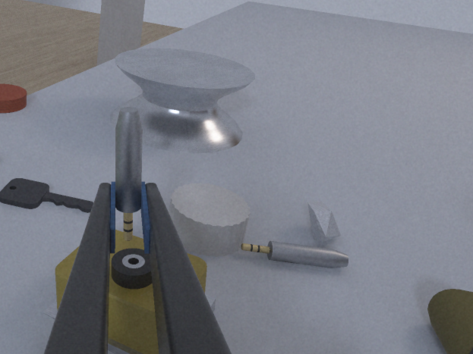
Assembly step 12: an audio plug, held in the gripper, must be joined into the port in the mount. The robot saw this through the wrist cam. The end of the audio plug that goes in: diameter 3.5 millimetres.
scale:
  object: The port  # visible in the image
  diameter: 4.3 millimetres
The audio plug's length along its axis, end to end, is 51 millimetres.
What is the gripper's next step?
Shift the audio plug 2.2 mm right. Then guide it straight in.
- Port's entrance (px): [133, 261]
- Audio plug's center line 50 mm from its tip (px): [129, 113]
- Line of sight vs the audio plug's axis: 56°
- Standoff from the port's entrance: 9.8 mm
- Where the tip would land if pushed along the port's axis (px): [127, 261]
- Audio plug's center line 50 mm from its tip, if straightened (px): [129, 113]
